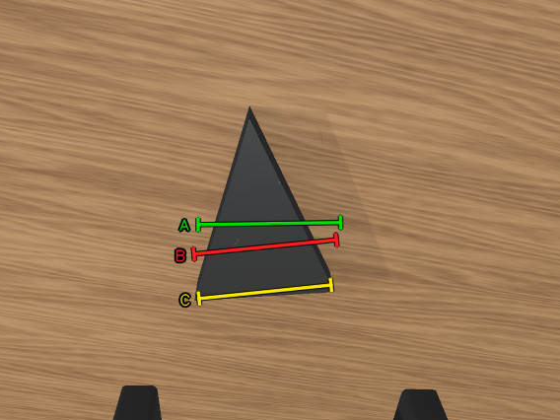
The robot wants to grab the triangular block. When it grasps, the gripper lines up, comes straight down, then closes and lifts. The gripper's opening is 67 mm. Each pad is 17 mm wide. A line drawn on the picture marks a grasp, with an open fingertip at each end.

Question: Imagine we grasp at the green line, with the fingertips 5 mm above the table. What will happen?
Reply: It's held firmly, and lifts cleanly.
